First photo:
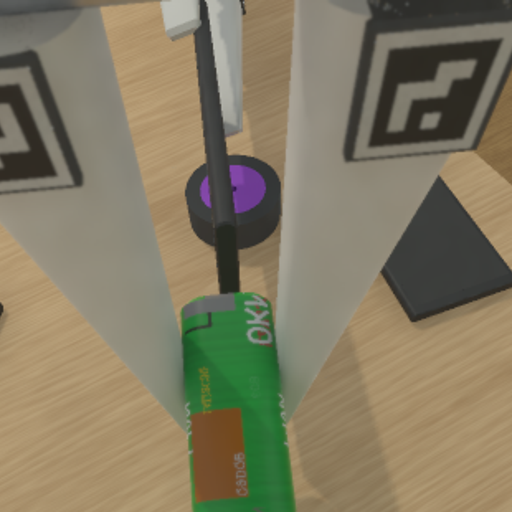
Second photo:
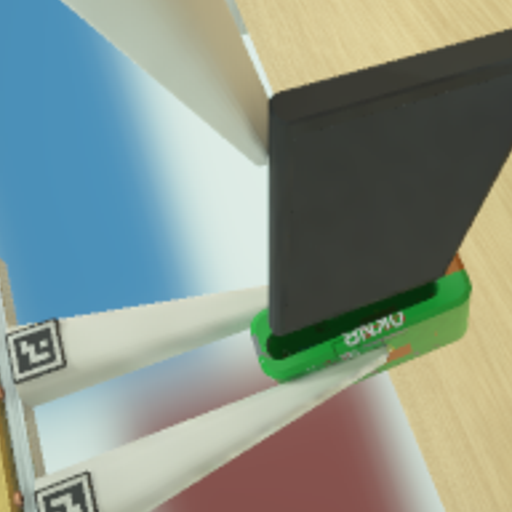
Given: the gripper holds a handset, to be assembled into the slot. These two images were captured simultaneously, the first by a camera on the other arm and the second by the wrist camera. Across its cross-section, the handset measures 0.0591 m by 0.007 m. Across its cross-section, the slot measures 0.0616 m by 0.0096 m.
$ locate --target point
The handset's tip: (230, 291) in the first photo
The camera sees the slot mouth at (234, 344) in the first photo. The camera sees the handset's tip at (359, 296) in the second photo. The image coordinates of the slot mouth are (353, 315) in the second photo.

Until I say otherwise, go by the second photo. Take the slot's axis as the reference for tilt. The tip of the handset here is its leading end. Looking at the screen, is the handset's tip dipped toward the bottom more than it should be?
Yes
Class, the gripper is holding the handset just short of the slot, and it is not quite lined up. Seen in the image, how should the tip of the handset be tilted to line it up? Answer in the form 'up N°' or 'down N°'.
up 5°
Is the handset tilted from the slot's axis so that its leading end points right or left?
left
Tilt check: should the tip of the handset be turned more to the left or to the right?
right
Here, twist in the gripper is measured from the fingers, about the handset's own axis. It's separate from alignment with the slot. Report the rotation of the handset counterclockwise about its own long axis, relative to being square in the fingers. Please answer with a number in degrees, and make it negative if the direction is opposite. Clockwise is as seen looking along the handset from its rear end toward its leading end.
17
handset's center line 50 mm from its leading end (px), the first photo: (218, 192)
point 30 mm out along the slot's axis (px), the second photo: (343, 295)
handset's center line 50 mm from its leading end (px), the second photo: (376, 238)
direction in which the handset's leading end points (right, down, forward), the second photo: [-0.12, 0.50, 0.86]
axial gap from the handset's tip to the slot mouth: 21.5 mm
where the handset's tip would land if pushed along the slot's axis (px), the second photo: (365, 310)
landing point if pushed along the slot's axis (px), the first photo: (235, 350)
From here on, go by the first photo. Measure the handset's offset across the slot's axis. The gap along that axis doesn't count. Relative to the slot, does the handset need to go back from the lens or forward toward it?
Forward toward the lens, 4.5 mm.
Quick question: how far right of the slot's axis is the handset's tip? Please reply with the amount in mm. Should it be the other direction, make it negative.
0.0
